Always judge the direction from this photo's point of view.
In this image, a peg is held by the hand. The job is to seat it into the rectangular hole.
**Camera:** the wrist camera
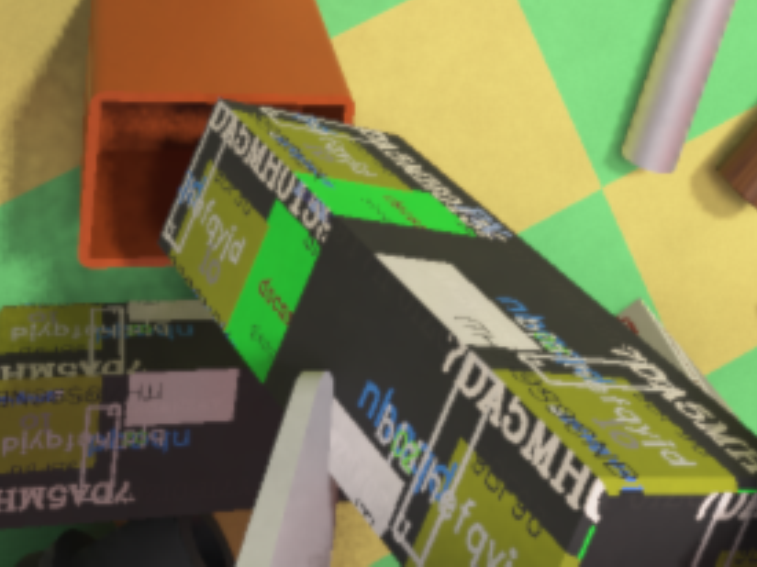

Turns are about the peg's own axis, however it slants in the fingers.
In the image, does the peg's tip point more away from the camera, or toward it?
Away

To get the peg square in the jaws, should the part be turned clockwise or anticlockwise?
Anticlockwise
